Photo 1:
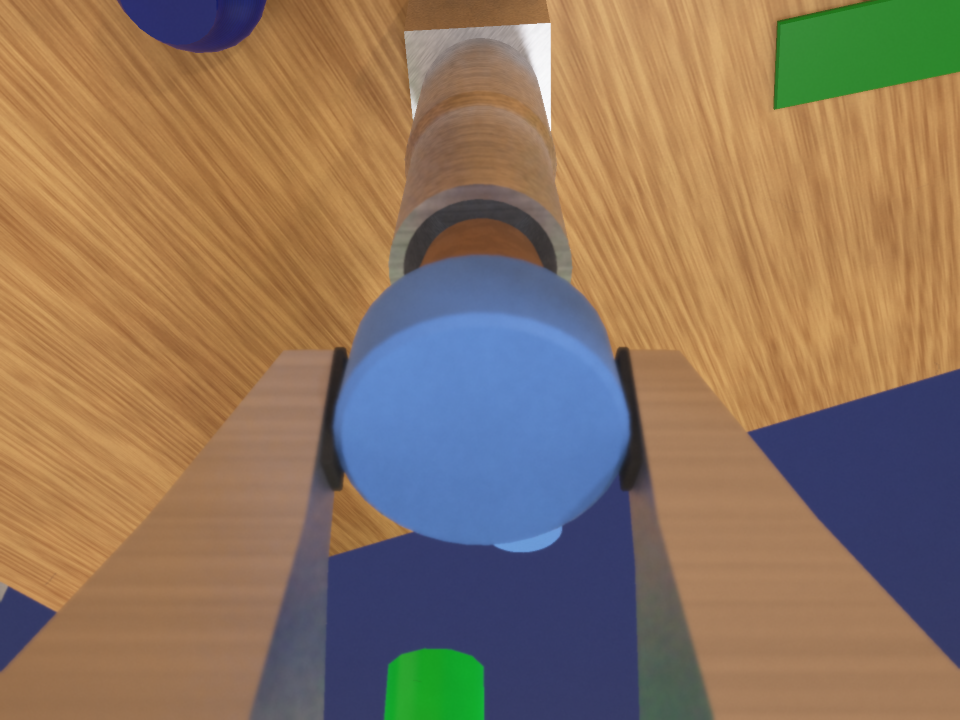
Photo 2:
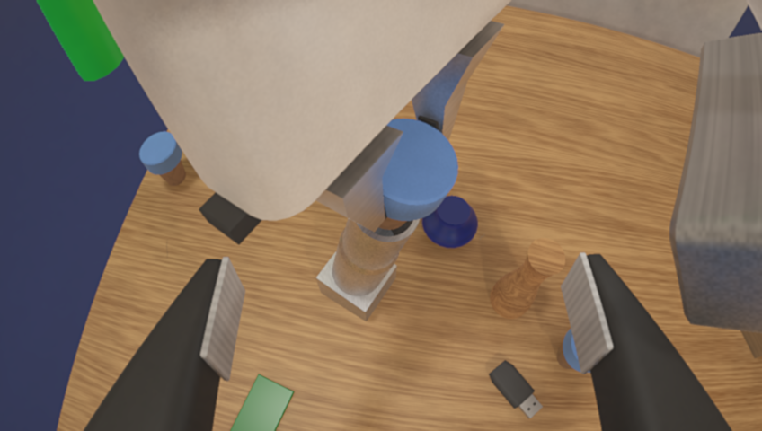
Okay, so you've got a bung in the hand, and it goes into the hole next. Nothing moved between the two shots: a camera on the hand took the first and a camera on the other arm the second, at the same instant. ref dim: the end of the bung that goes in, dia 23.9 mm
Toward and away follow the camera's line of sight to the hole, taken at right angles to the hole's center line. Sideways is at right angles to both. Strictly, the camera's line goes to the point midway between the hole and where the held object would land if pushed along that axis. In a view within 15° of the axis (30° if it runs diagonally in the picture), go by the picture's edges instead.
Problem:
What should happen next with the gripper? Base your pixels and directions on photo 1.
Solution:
It's lined up and straight, so push it straight in.
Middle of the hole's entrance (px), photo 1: (480, 272)
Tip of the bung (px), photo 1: (481, 273)
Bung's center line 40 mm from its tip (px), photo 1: (481, 430)
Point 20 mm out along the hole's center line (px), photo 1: (480, 337)
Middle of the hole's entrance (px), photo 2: (386, 209)
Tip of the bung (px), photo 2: (387, 208)
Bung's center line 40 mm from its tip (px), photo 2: (409, 161)
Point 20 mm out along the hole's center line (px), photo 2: (396, 188)
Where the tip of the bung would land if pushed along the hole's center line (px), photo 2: (386, 209)
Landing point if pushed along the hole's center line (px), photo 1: (481, 270)
